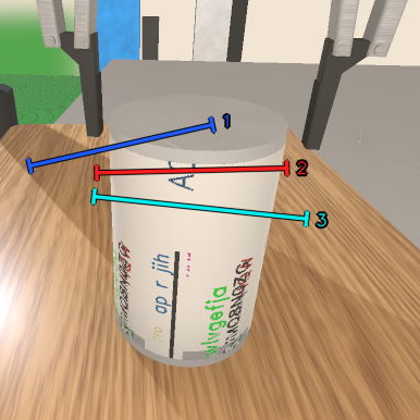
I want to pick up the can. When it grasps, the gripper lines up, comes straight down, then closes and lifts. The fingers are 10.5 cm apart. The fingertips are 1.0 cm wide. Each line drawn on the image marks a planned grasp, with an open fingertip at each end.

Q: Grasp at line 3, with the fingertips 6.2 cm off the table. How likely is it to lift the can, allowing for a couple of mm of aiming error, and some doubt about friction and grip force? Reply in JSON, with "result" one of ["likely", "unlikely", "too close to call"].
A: {"result": "likely"}
